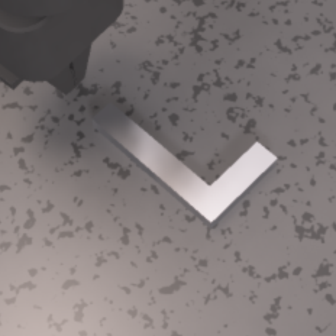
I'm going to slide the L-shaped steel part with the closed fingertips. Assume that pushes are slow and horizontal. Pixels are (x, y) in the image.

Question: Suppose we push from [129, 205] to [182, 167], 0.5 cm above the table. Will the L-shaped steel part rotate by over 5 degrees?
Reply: No.
